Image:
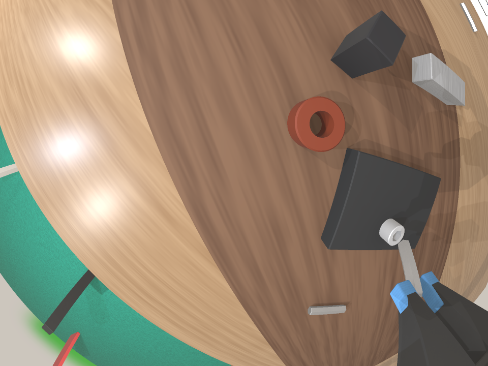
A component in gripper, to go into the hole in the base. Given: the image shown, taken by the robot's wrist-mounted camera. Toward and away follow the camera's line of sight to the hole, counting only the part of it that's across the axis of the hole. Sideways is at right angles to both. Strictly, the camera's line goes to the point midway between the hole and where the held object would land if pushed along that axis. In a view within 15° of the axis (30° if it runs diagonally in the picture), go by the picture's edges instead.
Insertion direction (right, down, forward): [-0.03, -0.28, 0.96]

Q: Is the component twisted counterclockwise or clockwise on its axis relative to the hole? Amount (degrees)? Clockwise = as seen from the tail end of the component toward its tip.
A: Hard to tell from this view: somewhere between 4° clockwise and 30° counterclockwise. A closer look or another angle would help.
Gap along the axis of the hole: 9 mm
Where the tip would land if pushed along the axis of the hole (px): (393, 236)
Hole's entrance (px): (397, 236)

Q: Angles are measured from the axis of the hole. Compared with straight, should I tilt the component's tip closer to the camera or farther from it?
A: Closer to the camera.

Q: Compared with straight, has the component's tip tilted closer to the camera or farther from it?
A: Farther from the camera.
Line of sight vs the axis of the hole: 54°
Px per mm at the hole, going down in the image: 1.7

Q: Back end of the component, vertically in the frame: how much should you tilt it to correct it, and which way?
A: 23°, up

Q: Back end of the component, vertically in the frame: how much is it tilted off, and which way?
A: 23°, down

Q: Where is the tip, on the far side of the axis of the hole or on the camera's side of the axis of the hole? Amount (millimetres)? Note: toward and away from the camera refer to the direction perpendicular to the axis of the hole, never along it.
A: Camera's side, 3 mm
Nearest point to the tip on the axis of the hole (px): (406, 243)
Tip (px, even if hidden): (403, 243)
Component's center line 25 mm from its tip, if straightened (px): (432, 269)
